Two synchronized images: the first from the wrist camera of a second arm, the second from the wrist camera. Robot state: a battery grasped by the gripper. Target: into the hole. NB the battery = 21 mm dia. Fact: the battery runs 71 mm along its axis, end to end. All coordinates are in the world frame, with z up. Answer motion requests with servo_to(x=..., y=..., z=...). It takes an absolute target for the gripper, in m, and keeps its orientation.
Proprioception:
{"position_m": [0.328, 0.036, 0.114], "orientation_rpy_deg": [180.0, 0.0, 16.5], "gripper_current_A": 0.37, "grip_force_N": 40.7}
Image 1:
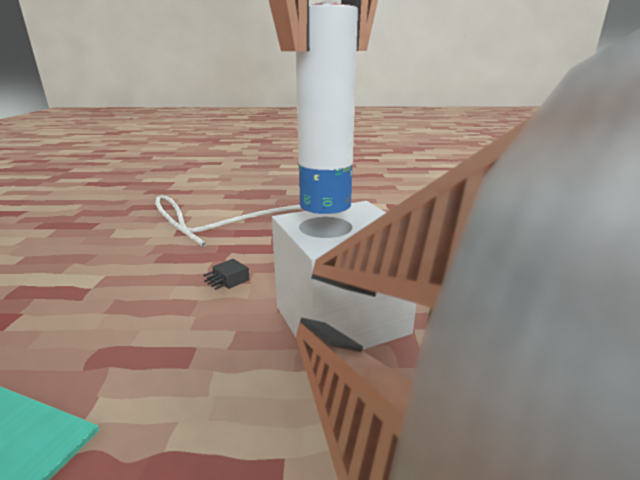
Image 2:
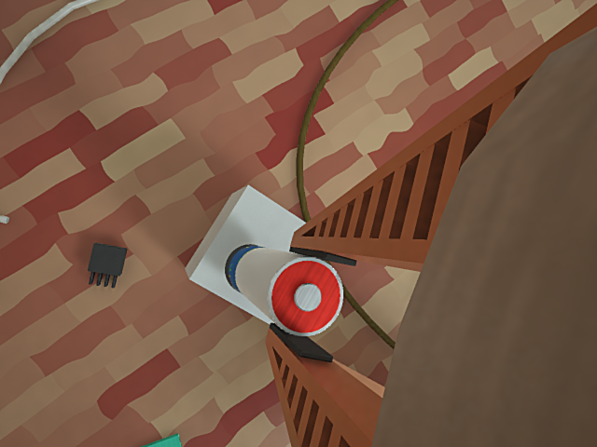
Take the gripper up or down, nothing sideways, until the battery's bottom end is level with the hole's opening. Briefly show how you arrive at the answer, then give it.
Now at [0.328, 0.036, 0.114]
Move by [0.000, 0.000, -0.009]
x: 0.328 + 0.000 = 0.328
y: 0.036 + 0.000 = 0.036
z: 0.114 - 0.009 = 0.105
So: servo_to(x=0.328, y=0.036, z=0.105)
